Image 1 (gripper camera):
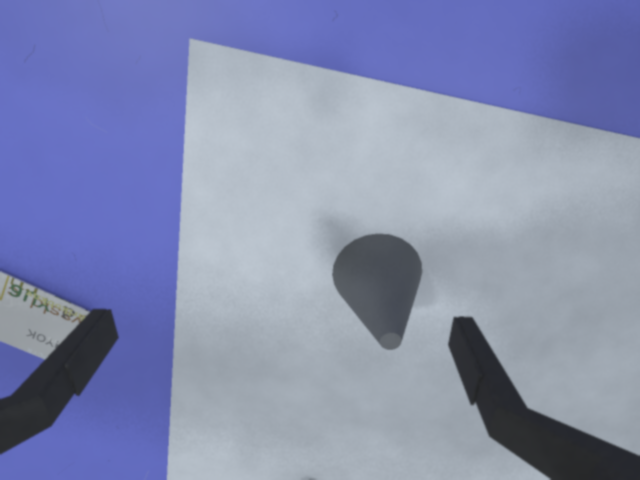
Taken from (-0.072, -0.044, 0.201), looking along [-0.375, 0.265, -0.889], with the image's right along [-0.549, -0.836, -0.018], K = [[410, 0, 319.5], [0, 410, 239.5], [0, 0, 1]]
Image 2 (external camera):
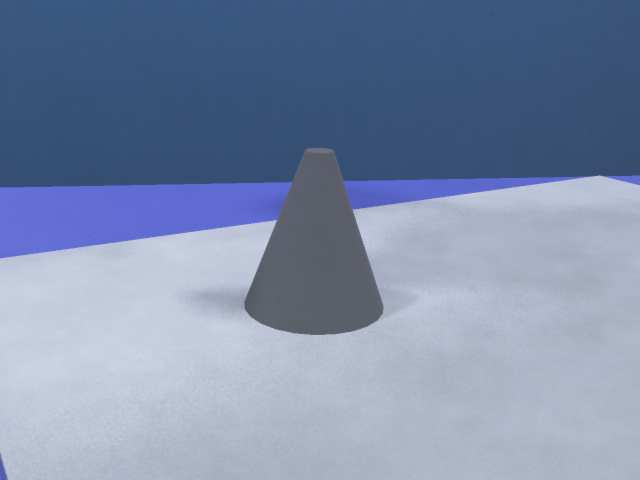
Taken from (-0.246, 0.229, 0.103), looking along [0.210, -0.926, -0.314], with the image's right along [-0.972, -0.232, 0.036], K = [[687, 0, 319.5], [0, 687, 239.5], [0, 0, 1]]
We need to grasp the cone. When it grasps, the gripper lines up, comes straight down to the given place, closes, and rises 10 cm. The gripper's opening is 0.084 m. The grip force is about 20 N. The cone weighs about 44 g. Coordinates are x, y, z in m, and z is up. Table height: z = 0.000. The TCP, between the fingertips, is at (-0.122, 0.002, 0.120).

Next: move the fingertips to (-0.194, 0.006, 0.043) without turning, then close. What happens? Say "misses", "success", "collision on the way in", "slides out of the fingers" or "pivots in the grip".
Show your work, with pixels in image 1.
Open fingertips: (291, 325) and (464, 329)
Their height above the table: 0.043 m
Way in: clear.
The fingers overlap it by 0.014 m from their tips.
Width at the pads: 0.020 m
Once gripped, the pads press on it about 20° from head-on.
Weight: about 44 g
Center of mass: (380, 290), 0.004 m horizontally from the middle of where it's gripped
The pads can hold that.
Answer: success

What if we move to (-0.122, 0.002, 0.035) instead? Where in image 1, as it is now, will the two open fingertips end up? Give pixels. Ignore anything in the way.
(205, 198) and (398, 202)

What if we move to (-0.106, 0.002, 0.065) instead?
(153, 195) and (390, 200)

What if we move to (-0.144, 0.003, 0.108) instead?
(184, 349) and (467, 355)

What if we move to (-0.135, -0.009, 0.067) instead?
(228, 243) and (454, 248)

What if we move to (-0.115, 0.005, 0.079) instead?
(149, 236) and (399, 241)

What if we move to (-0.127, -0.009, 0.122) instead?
(159, 323) and (504, 331)

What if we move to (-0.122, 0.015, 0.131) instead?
(55, 376) and (411, 384)

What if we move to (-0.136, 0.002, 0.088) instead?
(190, 290) and (443, 296)
